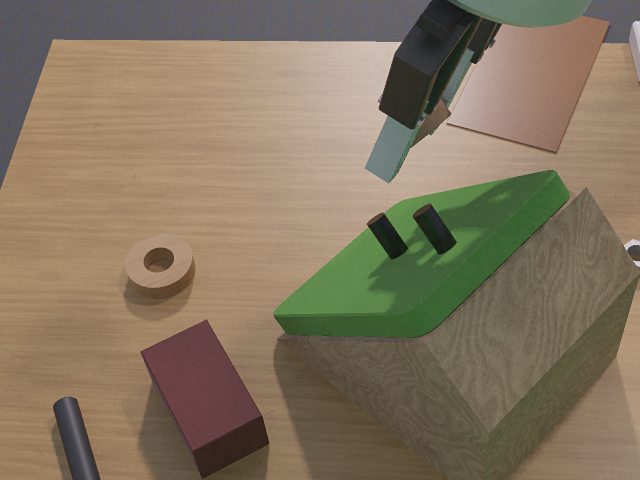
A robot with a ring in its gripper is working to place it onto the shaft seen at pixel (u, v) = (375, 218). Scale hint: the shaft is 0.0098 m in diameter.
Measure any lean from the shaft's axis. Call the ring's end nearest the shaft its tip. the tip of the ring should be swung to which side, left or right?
left
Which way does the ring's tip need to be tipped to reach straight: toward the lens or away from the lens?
Away from the lens, by 7.8°.
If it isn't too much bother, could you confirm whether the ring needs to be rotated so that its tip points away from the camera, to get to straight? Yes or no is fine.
Yes
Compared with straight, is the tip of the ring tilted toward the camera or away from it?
The tip is tilted 7.8° toward the camera.
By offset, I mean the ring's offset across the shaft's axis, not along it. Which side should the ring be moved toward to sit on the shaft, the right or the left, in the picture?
left
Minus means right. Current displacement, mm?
-38.1 mm
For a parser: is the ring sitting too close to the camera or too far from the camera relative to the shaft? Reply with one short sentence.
It is too far from the camera.
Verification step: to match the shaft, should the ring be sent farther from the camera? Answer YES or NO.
NO
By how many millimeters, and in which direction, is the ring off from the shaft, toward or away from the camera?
4.0 mm away from the camera
